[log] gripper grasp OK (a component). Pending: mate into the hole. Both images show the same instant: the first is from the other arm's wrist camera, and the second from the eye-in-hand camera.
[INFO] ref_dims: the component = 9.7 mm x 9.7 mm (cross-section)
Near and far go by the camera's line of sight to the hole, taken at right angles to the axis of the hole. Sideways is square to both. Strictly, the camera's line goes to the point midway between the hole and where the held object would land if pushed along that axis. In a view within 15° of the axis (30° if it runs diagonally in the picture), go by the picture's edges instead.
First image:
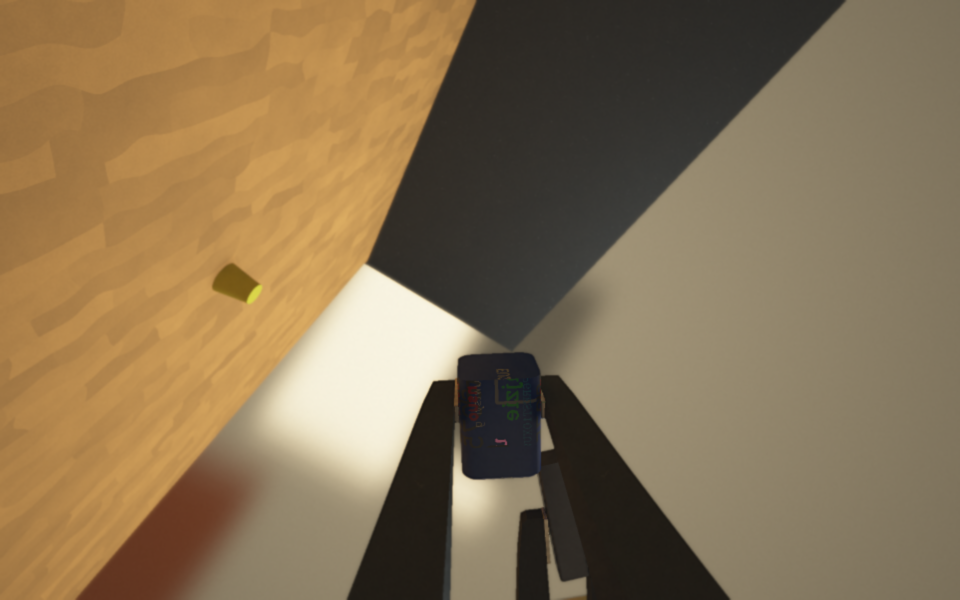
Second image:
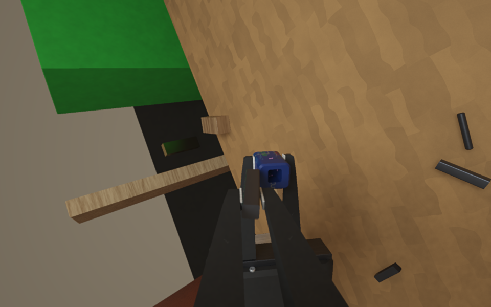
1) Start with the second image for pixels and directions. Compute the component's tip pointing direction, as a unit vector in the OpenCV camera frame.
[0.06, -0.42, 0.91]
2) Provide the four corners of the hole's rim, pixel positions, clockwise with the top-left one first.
[268, 169], [282, 169], [281, 182], [267, 182]
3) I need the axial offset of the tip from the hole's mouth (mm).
1.8
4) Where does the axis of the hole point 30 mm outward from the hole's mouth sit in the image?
[286, 195]
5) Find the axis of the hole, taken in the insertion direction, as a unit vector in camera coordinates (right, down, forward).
[-0.11, -0.29, 0.95]
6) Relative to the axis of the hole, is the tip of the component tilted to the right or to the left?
right
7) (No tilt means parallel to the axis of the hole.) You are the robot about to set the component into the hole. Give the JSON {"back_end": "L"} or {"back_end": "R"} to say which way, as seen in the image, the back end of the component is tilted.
{"back_end": "L"}
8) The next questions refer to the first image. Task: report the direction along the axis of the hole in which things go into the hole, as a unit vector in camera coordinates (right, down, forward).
[-0.03, -0.97, -0.23]
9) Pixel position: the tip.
[549, 456]
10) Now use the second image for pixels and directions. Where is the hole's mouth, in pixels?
[274, 175]
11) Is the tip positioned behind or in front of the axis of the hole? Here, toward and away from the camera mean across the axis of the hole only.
in front
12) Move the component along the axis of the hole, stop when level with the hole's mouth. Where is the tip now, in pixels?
[252, 174]
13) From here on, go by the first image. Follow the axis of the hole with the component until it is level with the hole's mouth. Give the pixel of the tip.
[549, 452]
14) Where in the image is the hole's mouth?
[499, 459]
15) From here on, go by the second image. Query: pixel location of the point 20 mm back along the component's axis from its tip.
[251, 191]
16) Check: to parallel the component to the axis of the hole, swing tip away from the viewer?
yes
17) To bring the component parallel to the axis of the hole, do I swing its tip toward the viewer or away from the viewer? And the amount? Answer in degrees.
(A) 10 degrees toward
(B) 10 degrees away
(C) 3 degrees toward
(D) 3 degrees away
D
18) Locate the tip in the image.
[252, 174]
